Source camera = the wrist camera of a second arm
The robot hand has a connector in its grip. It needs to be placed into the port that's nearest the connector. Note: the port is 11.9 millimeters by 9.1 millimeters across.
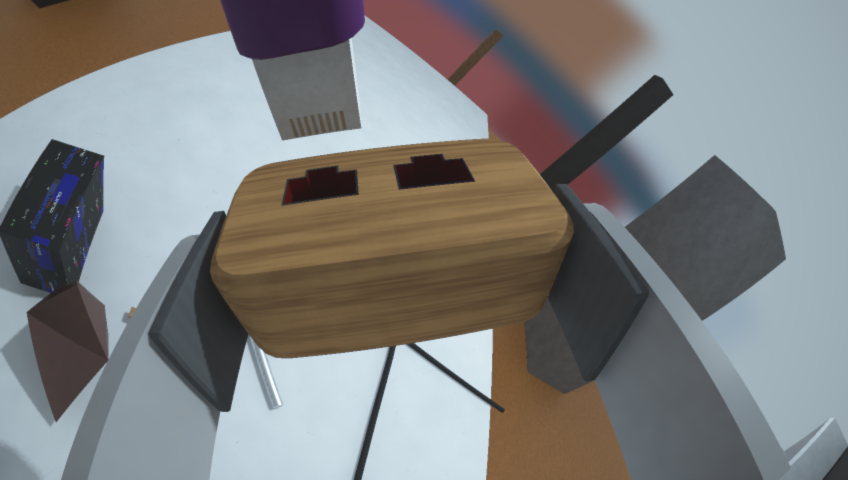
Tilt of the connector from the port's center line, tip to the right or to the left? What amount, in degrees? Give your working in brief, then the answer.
Tip at (322, 120)
10 mm back along its center line: (308, 64)
If it were straight, that would be at (312, 55)
The difference has a component of 5.5 px to the left
At about 7.55 px/mm, that's 5.5 / 7.55 = 0.7 mm
Its back end leans asin(0.7 / 10) = 4° that way, so its tip points to the right
So: Right, 4 deg
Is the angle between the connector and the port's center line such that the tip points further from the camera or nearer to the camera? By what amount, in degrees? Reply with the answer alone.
Further, 17 deg
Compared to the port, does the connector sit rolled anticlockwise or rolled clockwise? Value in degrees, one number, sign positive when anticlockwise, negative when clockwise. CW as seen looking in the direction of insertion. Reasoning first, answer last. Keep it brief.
Across its tip, its midline runs from (284, 126) to (360, 114)
Matched to the port, that would run from (284, 127) to (360, 114)
So it's rolled about 1° clockwise
So: -1
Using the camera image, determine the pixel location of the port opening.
(320, 186)
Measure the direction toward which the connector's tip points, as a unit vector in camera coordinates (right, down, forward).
[-0.03, 0.47, 0.88]
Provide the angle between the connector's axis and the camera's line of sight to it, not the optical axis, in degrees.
50 deg
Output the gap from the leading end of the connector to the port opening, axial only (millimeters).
11.7 mm
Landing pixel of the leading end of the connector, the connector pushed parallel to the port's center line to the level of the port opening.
(333, 184)
